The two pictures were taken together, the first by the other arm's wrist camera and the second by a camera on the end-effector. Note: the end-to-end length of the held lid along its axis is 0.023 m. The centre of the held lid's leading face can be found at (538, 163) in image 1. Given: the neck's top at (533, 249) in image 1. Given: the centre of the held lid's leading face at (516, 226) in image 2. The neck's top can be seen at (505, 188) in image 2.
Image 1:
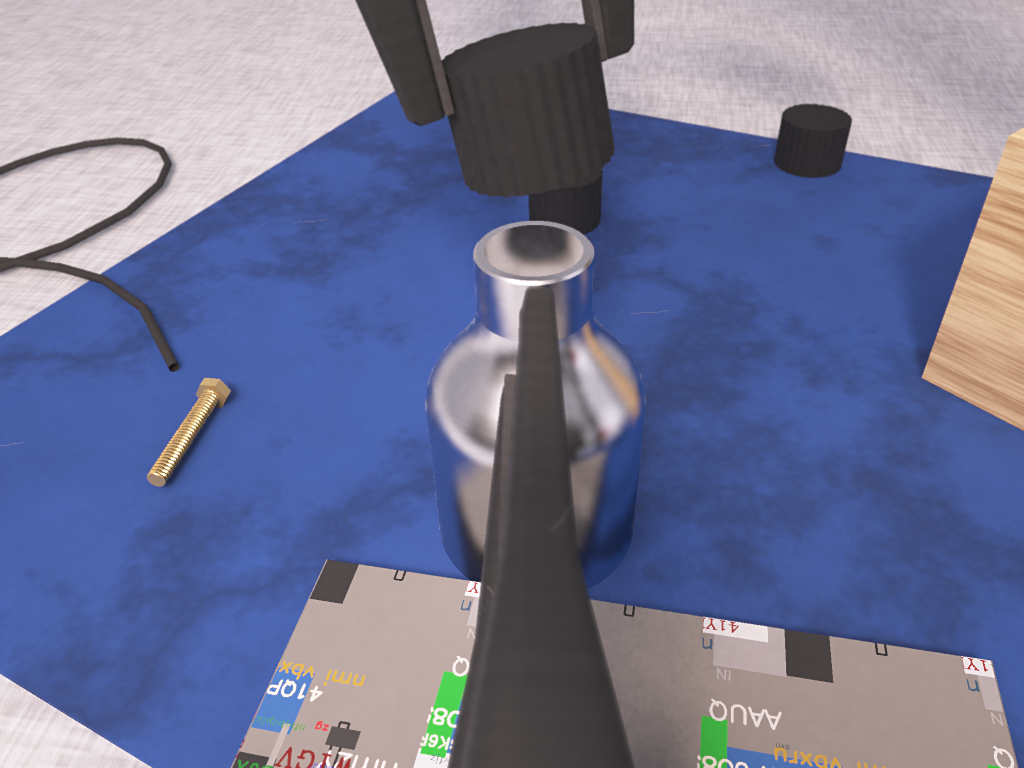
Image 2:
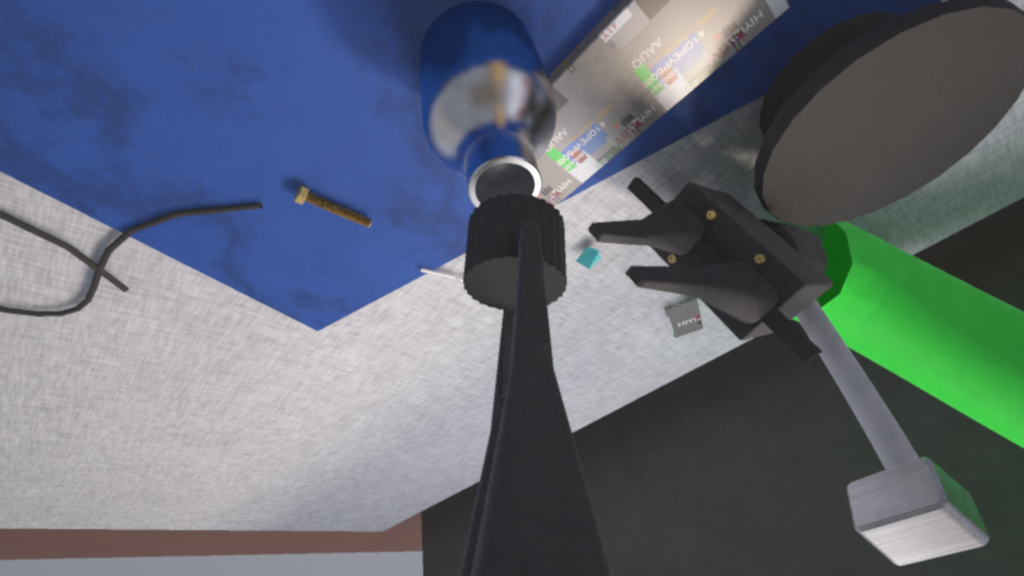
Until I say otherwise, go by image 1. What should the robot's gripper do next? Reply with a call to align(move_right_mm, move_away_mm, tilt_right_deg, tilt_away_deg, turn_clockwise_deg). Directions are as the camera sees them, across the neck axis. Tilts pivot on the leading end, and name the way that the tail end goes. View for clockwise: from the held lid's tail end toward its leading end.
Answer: align(-1.2, 0.1, 11, -5, 0)
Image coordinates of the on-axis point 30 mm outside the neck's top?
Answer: (532, 118)
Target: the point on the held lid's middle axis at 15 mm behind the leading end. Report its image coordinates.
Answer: (523, 91)
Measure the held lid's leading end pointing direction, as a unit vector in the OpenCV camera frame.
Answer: [0.21, 0.80, 0.55]
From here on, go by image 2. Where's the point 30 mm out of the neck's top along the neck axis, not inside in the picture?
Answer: (518, 250)
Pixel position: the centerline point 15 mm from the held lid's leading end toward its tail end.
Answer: (515, 264)
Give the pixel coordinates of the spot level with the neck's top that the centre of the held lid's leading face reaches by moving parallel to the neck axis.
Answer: (507, 186)
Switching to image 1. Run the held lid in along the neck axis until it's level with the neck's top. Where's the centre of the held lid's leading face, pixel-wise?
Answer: (539, 249)
